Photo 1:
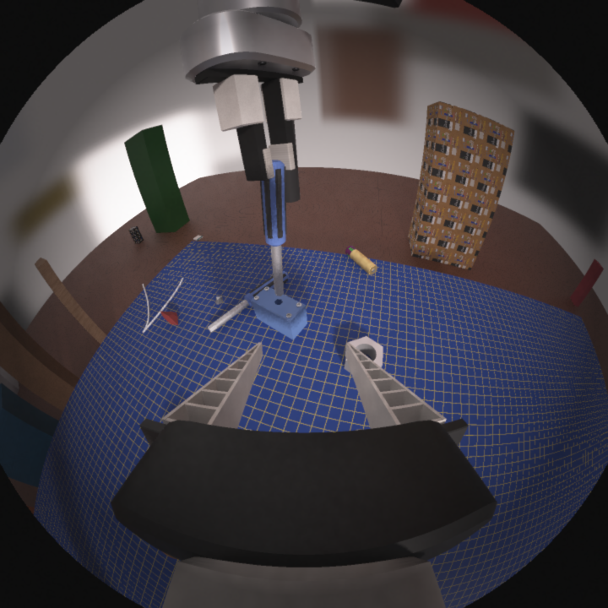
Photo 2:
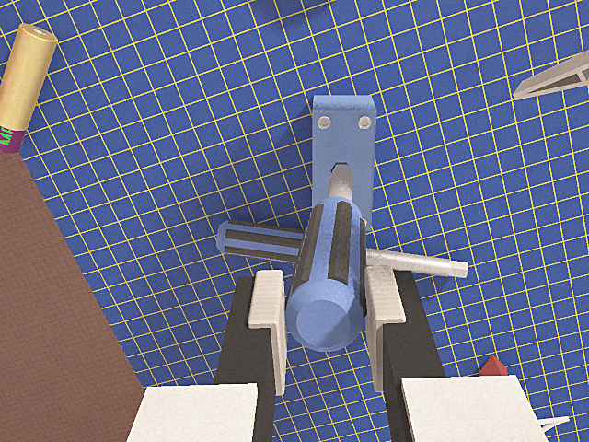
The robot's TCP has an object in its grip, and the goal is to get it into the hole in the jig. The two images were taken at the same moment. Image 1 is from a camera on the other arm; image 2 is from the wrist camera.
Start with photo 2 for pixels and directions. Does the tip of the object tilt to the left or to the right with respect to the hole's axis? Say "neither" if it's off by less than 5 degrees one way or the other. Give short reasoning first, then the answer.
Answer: Tip at (342, 173)
50 mm back along its center line: (337, 206)
If it were straight, that would be at (345, 214)
The difference has a component of 7.2 px to the left
At about 2.68 px/mm, that's 7.2 / 2.68 = 2.7 mm
Its rear end leans asin(2.7 / 50) = 3° that way, so its tip points to the right
=> neither
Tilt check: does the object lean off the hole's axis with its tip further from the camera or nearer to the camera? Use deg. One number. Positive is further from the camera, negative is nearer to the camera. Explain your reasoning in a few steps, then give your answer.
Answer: If it were straight, the object would be seen about 18° from end-on
It's seen about 14° from end-on
Its rear end leans 18 - 14 = 4° nearer to the camera, so its tip points further from the camera
=> +4
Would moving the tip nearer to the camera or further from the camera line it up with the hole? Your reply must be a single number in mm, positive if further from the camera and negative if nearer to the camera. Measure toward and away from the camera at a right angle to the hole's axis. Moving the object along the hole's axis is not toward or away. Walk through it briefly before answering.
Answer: Photo 2: tip at (342, 173), hole at (341, 171)
Photo 1: tip at (279, 293), hole at (278, 301)
Let g be the gap along the axis, d the offset away from photo 2's camera, and s the offset to the right in photo 2
s ≈ 0.4 mm
In photo 2 it looks 1.0 mm out along the axis: 0.31 g + 0.95 d = 1.0
In photo 1 it looks 8.6 mm out along the axis: 0.7 g + 0.49 d - 0.53 s = 8.6
Solving: g = 15.4 mm, d = -4.0 mm
=> +4.0
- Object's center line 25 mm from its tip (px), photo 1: (278, 276)
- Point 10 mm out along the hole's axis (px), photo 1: (277, 295)
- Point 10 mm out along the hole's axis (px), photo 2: (341, 177)
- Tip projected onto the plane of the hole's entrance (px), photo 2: (341, 163)
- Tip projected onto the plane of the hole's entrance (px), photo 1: (281, 303)
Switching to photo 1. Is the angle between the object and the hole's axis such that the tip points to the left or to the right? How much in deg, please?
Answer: 5 degrees left
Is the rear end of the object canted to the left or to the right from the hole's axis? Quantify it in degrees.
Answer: 5 degrees right
